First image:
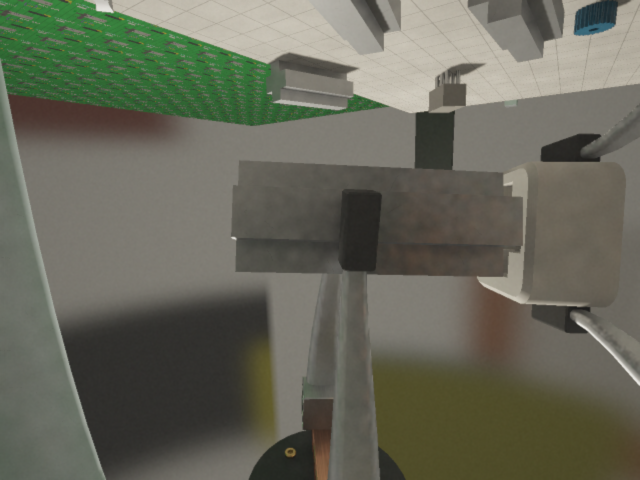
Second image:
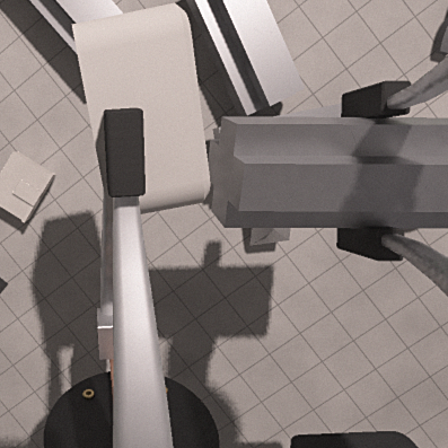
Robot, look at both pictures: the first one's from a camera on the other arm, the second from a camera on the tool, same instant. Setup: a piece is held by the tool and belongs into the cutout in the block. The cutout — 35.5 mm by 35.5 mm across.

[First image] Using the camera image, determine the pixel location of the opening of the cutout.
[501, 229]

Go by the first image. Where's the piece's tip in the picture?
[490, 226]

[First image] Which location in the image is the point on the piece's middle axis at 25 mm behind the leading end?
[419, 224]

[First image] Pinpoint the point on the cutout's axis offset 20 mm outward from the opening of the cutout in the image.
[448, 228]

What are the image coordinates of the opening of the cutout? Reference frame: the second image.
[181, 117]

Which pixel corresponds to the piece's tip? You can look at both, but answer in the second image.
[223, 171]

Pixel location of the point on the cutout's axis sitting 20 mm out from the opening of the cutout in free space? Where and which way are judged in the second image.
[245, 105]

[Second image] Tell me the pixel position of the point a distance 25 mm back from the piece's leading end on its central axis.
[299, 171]

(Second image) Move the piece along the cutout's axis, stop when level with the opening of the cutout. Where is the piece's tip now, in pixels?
[189, 177]

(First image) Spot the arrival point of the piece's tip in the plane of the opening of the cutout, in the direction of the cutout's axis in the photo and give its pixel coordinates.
[524, 227]

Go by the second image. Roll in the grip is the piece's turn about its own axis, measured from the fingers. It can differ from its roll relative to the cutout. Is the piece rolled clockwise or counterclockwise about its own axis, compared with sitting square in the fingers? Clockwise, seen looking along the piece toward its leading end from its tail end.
Counterclockwise

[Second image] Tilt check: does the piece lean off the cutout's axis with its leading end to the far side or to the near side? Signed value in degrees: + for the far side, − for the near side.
-2

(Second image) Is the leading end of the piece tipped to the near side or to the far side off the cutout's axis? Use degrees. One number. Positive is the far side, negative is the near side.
-2

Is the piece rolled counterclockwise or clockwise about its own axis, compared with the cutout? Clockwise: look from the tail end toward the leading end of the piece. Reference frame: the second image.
Counterclockwise

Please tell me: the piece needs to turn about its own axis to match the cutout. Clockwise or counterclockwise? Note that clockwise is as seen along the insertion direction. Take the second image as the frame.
Clockwise

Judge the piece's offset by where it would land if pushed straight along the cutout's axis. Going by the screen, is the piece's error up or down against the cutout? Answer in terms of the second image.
The error is down on the screen.

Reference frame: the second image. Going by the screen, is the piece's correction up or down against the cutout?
The correction is up on the screen.

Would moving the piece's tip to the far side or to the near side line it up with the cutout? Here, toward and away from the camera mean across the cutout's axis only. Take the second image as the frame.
Near side

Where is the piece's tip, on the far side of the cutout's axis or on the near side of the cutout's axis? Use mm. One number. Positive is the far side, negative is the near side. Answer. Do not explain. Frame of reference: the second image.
4.3

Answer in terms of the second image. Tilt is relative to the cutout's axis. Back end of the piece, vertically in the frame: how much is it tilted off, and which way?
11°, down

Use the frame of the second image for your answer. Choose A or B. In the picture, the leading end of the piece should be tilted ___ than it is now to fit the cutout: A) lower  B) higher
A
